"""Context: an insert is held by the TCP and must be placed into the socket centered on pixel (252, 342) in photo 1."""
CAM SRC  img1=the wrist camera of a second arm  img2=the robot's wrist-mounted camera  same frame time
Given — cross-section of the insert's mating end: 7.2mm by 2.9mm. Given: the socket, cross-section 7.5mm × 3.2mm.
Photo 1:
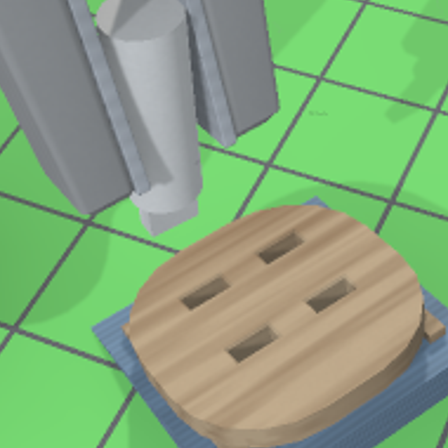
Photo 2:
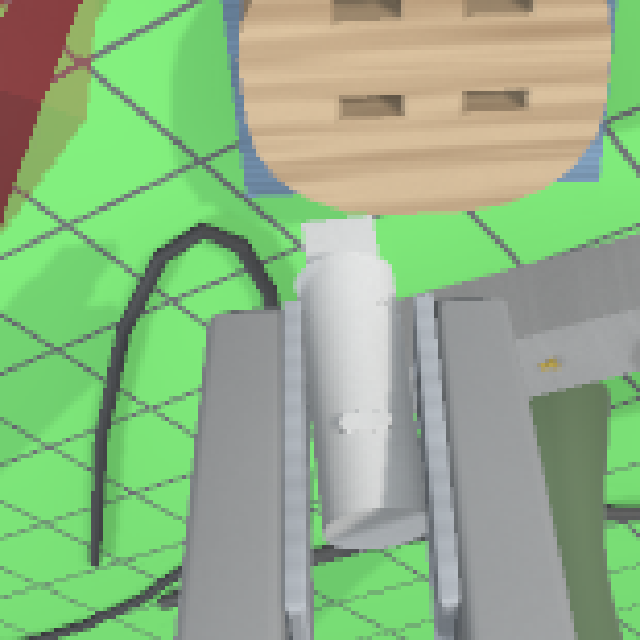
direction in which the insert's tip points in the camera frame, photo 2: [-0.09, -0.85, 0.51]
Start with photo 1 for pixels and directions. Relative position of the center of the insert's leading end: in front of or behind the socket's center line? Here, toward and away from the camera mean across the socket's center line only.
behind
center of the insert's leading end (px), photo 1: (170, 219)
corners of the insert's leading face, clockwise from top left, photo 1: (141, 224), (187, 202), (199, 215), (152, 238)
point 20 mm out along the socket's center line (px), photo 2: (380, 225)
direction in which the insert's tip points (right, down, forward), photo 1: [-0.04, 0.60, 0.80]
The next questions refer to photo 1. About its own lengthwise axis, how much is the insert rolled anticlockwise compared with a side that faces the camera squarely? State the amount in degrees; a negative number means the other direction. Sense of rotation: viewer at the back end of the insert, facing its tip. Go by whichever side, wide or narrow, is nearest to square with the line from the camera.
+24.9
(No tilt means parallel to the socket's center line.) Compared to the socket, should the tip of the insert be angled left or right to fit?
Right.
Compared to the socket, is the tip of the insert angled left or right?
Left.
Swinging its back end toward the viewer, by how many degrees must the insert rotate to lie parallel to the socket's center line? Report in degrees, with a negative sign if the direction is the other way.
-7.9
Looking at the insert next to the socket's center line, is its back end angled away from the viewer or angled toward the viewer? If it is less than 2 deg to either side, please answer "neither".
toward
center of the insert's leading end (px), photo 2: (337, 226)
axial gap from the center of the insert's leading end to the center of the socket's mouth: 25 mm
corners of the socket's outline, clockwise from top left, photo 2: (339, 100), (403, 96), (403, 117), (340, 120)
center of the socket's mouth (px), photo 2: (371, 109)
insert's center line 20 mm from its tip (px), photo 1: (154, 109)
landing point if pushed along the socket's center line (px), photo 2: (330, 77)
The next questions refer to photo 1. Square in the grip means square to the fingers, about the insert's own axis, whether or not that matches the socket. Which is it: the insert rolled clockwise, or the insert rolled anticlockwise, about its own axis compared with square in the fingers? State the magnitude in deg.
0.3 deg clockwise
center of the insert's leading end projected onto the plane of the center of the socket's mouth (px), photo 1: (210, 338)
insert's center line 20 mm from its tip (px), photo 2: (359, 394)
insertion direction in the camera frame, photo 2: [-0.01, -0.76, 0.65]
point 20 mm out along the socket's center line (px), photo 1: (226, 249)
